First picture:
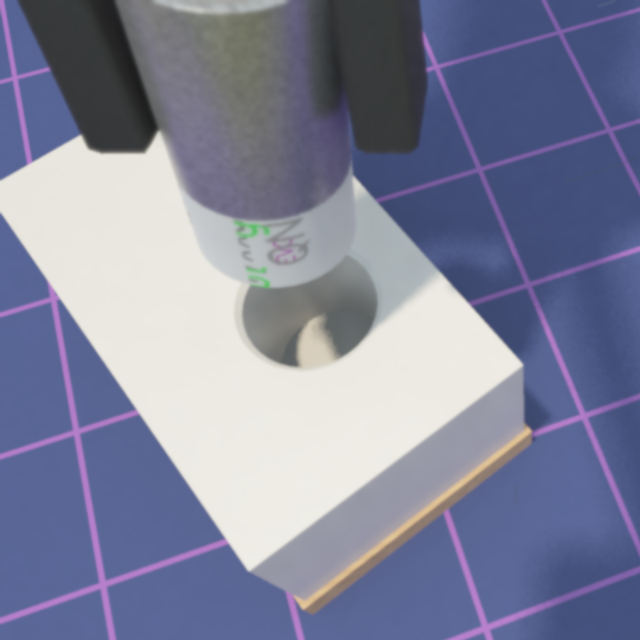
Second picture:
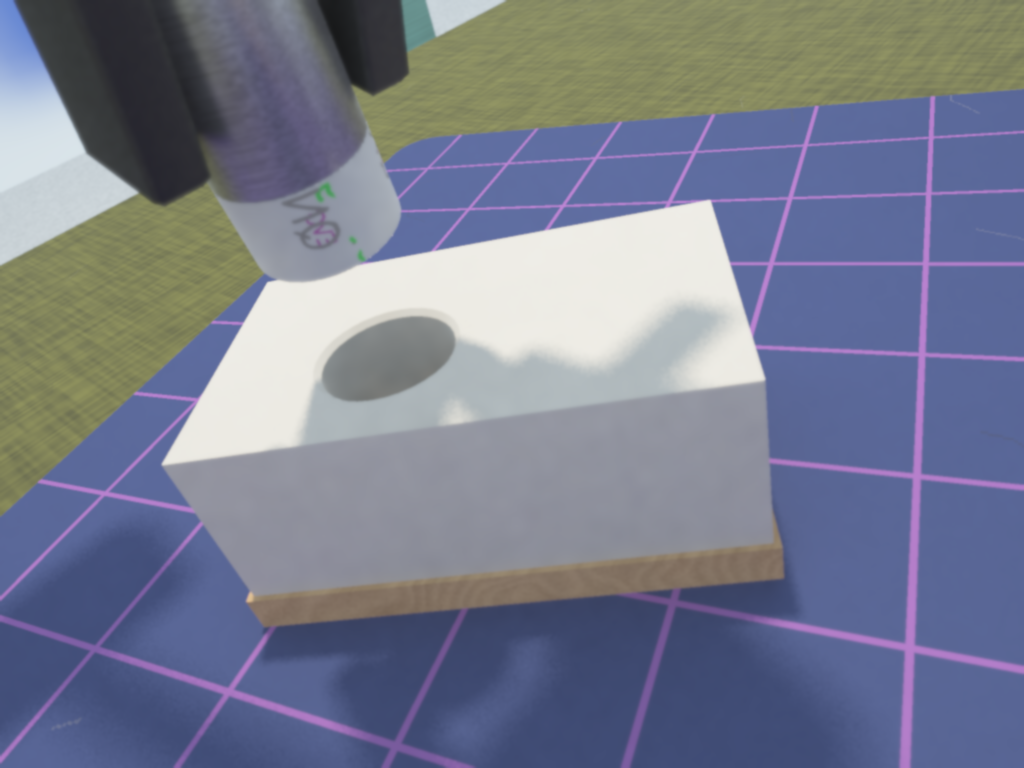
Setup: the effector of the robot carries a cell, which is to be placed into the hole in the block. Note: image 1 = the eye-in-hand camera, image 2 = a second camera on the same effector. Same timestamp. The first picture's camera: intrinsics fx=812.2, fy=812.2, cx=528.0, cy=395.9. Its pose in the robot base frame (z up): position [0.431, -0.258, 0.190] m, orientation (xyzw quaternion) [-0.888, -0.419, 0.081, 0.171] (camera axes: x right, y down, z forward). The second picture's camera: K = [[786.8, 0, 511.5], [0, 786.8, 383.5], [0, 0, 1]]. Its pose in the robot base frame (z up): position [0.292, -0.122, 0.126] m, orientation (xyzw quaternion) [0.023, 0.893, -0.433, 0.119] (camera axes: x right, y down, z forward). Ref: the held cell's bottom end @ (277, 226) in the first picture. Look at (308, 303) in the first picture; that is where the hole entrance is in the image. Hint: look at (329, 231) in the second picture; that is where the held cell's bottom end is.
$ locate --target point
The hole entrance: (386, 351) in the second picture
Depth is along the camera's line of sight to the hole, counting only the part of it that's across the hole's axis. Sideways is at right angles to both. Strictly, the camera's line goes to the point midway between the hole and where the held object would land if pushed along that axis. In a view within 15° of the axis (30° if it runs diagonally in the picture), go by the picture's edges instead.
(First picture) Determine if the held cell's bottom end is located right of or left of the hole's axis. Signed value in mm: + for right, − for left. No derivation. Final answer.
+1
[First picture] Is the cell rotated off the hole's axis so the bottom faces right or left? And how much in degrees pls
10° left
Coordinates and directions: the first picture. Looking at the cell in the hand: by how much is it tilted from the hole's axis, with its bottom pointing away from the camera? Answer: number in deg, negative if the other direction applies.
-3
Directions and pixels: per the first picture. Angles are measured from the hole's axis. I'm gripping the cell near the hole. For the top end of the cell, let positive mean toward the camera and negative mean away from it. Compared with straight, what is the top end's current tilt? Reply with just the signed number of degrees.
-3
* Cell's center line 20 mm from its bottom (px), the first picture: (259, 135)
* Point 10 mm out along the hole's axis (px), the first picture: (295, 277)
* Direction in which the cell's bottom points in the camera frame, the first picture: [-0.14, 0.48, 0.86]
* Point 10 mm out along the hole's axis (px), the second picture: (368, 308)
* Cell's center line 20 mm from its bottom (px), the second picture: (276, 128)
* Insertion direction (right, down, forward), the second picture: [0.23, 0.77, 0.60]
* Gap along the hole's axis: 27 mm
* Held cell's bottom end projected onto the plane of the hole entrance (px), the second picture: (381, 355)
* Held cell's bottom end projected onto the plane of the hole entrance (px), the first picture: (315, 302)
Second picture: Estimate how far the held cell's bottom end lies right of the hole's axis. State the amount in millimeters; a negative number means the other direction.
-1
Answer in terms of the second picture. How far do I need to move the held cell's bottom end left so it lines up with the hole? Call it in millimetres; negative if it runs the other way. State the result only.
-1
